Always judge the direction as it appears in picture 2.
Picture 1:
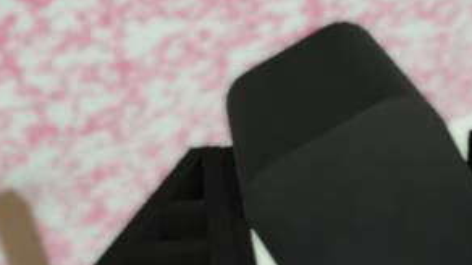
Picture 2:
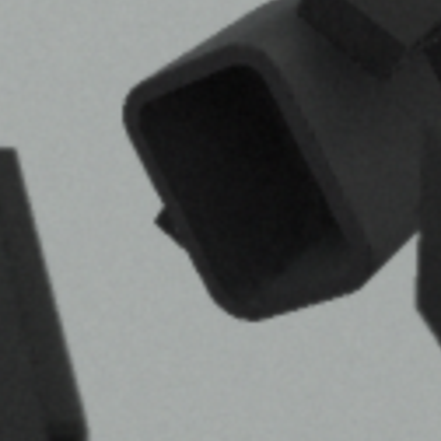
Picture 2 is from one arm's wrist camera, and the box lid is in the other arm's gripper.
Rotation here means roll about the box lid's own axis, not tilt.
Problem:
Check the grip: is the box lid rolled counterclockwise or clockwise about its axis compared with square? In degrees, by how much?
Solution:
Clockwise, 28.1°

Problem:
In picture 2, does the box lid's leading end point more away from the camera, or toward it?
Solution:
Toward
